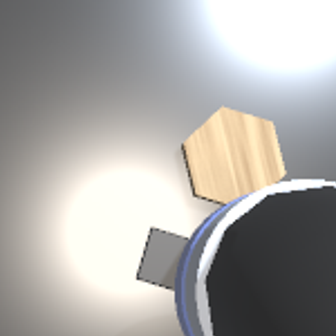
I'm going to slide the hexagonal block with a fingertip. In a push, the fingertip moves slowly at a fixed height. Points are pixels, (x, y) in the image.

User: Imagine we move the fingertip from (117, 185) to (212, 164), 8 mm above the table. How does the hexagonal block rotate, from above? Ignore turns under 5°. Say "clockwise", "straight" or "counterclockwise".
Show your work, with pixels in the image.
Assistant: In the image, it goes mostly right.
The center of mass is at (232, 159).
The push's line passes through the center of mass.
Pushing right, through the center of mass, slides it with almost no turn.
Answer: straight
